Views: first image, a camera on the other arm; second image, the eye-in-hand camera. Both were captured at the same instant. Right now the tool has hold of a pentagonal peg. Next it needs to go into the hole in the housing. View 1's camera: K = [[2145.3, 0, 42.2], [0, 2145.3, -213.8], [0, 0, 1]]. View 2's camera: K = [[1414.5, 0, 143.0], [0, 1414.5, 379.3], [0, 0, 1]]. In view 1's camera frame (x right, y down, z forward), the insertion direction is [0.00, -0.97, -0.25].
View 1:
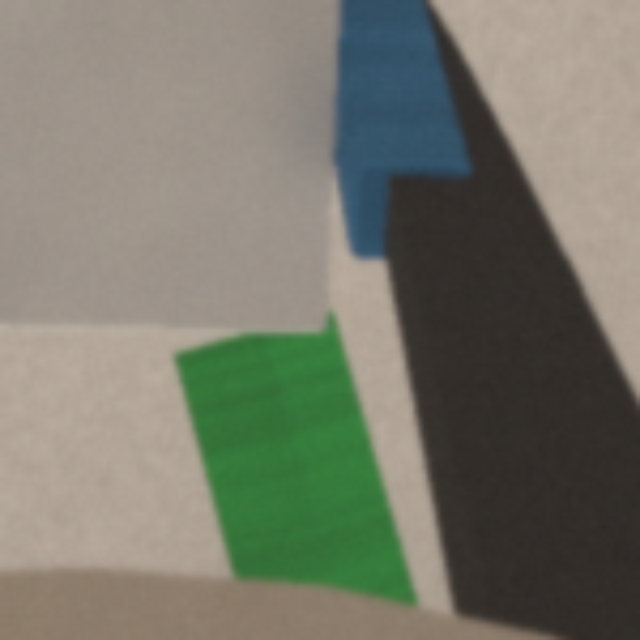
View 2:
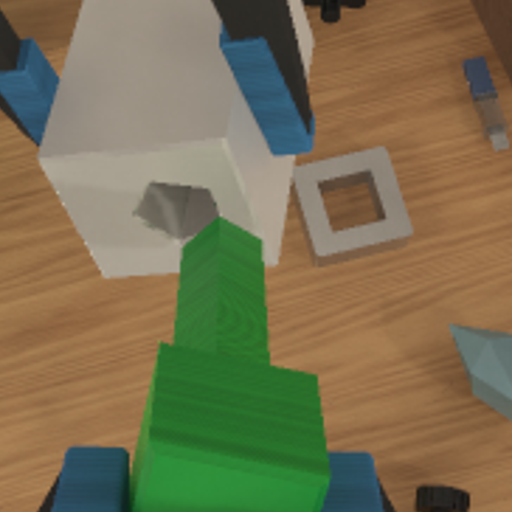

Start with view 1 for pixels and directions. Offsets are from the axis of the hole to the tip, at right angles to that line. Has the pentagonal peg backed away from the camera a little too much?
Yes

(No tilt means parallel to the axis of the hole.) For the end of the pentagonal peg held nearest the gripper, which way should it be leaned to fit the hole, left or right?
left

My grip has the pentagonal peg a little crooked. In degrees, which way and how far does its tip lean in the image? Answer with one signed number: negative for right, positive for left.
17.0°

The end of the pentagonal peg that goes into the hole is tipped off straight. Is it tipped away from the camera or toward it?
away

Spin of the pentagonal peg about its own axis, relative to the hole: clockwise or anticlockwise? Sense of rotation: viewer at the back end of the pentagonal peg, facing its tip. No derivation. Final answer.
Clockwise
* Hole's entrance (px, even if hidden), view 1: [138, 235]
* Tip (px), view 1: [249, 332]
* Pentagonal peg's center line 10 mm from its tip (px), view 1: [284, 457]
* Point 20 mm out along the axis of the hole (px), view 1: [135, 459]
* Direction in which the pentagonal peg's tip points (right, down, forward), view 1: [-0.26, -0.93, 0.26]
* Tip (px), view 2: [223, 255]
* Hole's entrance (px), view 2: [178, 212]
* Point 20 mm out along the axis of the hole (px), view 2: [159, 304]
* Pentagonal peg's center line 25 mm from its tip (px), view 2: [222, 310]
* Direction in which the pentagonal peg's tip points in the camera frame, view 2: [0.06, -0.41, 0.91]
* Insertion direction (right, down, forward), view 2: [0.18, -0.83, 0.54]
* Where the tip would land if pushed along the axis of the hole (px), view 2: [231, 214]
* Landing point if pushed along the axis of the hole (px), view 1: [252, 228]

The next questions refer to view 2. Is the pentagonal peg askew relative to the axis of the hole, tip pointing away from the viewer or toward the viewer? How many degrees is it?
32.9 degrees away
